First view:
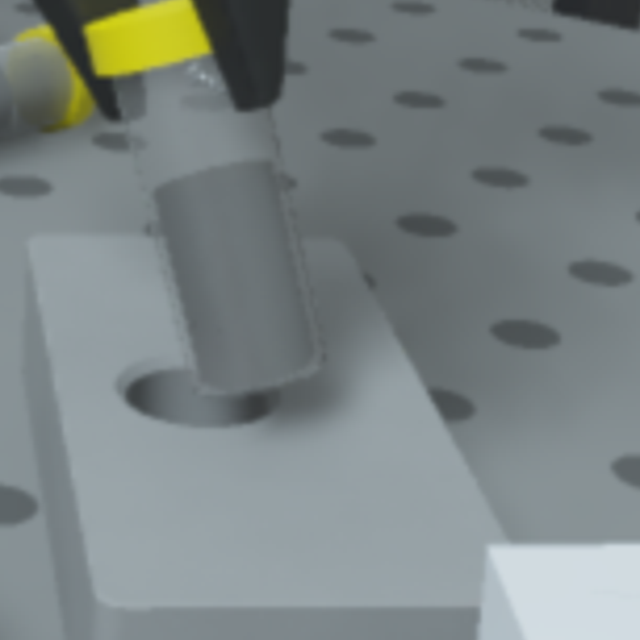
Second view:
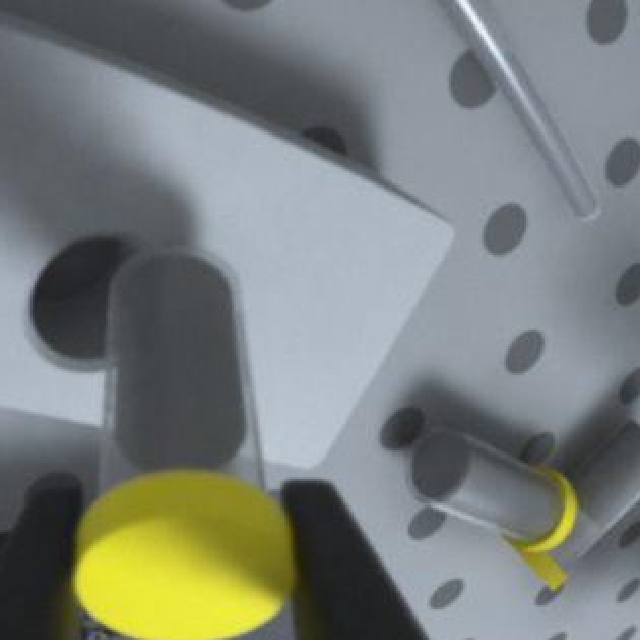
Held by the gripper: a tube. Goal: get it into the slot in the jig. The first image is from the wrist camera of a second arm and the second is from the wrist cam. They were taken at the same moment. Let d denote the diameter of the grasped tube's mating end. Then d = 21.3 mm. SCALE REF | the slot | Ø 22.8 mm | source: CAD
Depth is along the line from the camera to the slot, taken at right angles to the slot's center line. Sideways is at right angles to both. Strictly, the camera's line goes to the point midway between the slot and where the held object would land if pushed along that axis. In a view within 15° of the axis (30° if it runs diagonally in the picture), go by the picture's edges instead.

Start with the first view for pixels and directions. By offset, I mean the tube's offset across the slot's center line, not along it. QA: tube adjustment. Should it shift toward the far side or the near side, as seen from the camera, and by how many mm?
Far side, 7 mm
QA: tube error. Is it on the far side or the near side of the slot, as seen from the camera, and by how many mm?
Near side, 7 mm
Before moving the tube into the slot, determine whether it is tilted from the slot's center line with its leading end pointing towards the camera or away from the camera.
towards
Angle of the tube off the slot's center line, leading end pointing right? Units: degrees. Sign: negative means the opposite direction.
+19
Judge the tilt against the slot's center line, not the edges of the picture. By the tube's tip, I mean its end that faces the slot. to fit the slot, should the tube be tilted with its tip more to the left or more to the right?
left
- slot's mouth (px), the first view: (198, 389)
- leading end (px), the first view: (259, 376)
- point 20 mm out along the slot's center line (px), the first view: (209, 272)
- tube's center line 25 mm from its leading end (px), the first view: (222, 218)
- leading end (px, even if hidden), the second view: (175, 294)
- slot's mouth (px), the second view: (99, 304)
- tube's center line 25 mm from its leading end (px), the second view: (179, 399)
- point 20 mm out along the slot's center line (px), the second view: (138, 364)
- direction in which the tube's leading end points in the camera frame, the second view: [-0.03, -0.76, 0.65]
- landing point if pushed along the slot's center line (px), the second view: (161, 277)
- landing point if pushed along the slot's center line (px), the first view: (255, 414)
